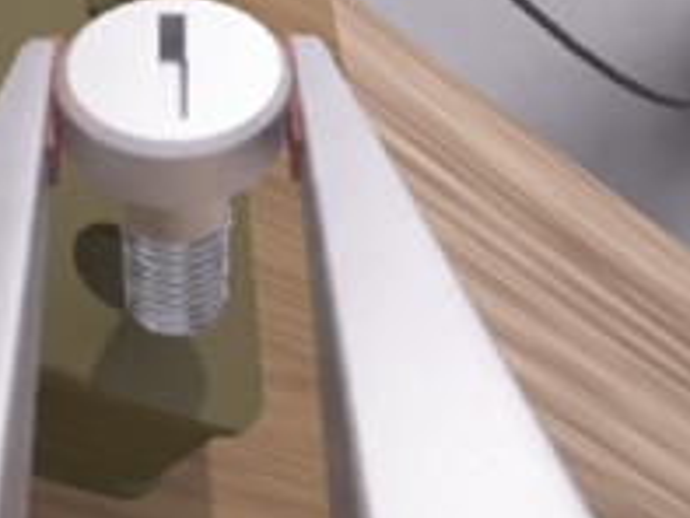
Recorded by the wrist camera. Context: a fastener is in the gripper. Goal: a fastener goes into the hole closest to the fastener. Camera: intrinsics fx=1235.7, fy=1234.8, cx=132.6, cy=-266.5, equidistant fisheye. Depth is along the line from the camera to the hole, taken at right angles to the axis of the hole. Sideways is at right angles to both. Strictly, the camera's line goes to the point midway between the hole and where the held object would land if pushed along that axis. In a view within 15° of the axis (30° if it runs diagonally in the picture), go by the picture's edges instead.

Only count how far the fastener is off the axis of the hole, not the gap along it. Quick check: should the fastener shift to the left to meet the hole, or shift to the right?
It should shift to the left.
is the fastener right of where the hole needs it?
yes
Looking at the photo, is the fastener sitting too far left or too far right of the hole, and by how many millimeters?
Too far right, 7.4 mm
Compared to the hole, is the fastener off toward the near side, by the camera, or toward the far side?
Toward the near side, 1.9 mm.
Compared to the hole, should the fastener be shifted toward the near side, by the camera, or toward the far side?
Toward the far side, 1.9 mm.
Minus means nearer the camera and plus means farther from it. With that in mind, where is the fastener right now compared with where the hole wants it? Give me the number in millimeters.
-1.9 mm
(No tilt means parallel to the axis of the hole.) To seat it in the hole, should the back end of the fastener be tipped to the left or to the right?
right
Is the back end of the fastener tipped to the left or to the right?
left
